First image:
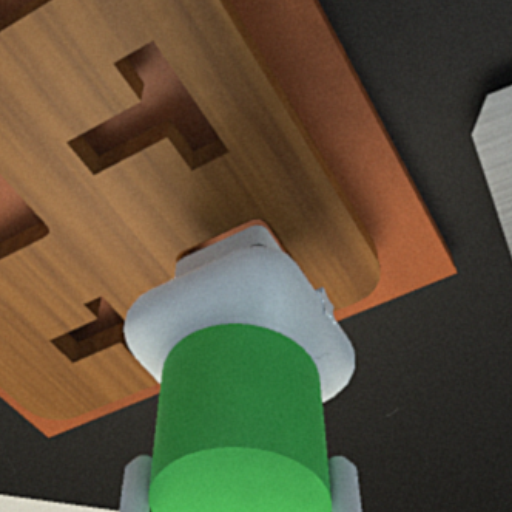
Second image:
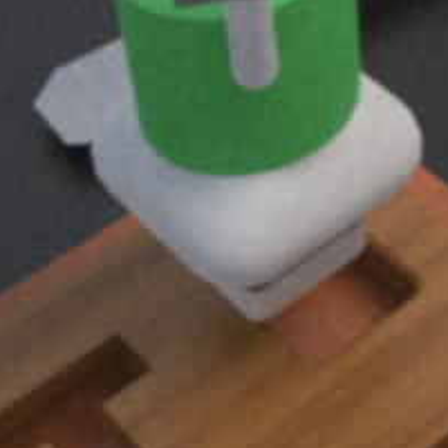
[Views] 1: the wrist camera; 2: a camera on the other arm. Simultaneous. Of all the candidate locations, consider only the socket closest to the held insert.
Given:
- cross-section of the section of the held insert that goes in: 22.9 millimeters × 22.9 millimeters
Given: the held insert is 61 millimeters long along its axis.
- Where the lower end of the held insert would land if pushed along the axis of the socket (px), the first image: [242, 245]
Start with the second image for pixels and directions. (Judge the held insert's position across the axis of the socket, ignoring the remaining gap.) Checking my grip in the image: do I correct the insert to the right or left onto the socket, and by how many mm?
Right, 7.9 mm
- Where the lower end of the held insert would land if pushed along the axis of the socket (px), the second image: [273, 290]
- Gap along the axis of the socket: 10.7 mm
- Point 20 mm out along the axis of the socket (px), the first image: [242, 329]
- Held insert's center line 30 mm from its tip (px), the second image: [251, 109]
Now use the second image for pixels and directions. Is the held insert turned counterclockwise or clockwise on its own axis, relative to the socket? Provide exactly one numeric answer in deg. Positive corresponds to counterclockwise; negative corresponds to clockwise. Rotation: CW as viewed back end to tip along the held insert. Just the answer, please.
0.0
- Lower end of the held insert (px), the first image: [242, 275]
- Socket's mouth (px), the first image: [242, 271]
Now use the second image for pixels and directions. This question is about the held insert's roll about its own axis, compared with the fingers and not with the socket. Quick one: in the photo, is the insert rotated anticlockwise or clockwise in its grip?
It's rotated anticlockwise in its grip.
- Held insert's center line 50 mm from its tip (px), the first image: [241, 455]
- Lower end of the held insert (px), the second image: [268, 246]
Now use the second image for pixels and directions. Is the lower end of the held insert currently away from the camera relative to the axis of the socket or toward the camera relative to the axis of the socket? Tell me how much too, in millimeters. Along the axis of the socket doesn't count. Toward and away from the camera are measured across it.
Toward, 0.6 mm
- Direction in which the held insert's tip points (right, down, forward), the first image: [-0.01, -0.66, 0.75]
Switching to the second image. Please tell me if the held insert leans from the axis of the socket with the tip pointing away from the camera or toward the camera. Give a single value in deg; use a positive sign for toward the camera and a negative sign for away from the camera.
0.1
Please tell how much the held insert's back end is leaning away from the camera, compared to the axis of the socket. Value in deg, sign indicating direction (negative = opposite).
0.1
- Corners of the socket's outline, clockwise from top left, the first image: [176, 257], [260, 218], [307, 284], [226, 319]
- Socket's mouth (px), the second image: [322, 282]
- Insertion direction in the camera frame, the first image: [-0.01, -0.66, 0.75]
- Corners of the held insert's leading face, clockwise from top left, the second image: [171, 244], [278, 174], [366, 248], [257, 325]
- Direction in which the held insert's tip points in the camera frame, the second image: [0.06, 0.76, 0.64]
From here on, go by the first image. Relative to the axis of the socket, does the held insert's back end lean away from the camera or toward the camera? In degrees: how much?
Toward, 0.3 deg
